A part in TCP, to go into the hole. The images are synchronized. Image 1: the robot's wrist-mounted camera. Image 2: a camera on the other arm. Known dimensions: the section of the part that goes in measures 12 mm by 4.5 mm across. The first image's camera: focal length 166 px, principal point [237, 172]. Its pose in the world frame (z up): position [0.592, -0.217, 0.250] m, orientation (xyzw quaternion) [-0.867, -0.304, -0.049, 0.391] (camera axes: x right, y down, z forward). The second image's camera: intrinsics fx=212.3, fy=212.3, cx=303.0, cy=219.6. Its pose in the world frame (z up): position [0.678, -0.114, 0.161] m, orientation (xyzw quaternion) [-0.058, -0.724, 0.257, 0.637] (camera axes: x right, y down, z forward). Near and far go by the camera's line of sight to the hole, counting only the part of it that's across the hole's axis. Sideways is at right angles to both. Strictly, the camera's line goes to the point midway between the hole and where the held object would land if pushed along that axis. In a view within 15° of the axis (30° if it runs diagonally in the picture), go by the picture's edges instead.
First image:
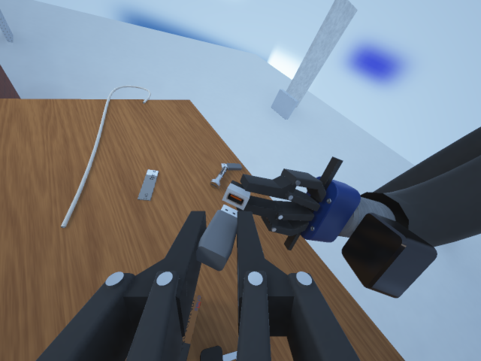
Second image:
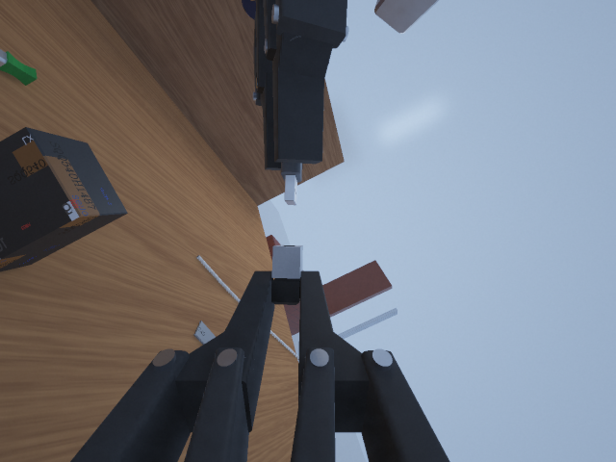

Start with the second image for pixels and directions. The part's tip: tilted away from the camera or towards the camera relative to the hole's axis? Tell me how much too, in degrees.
Towards, 0.1 deg
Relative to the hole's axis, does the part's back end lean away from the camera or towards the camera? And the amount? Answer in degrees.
Away, 0.1 deg
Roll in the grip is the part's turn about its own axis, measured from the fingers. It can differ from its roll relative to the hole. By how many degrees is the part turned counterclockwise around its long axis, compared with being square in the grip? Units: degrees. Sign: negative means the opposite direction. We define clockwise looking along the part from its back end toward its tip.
-23.0
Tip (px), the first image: [230, 210]
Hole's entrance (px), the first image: [235, 199]
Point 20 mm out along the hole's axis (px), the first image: [230, 210]
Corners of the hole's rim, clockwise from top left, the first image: [229, 193], [244, 199], [241, 205], [226, 198]
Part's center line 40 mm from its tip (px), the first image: [213, 250]
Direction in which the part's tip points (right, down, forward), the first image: [0.15, -0.23, 0.96]
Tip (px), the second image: [290, 203]
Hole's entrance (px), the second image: [289, 245]
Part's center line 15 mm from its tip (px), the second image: [291, 172]
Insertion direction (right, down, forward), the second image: [-0.02, 1.00, -0.09]
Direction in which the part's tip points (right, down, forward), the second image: [-0.03, 1.00, -0.09]
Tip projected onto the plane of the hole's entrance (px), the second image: [289, 245]
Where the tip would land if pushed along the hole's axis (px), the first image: [235, 199]
